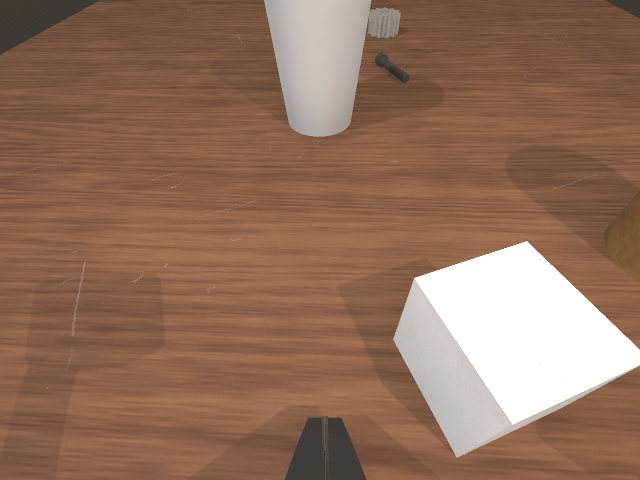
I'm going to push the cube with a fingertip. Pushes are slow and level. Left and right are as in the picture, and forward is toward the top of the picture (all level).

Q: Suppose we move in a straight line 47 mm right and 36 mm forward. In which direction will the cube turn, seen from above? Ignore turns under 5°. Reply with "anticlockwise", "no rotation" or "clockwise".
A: clockwise

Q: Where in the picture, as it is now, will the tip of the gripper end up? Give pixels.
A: [433, 330]

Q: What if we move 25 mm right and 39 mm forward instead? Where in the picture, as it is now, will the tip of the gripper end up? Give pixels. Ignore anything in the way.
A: [382, 323]

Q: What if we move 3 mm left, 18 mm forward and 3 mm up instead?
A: [316, 369]
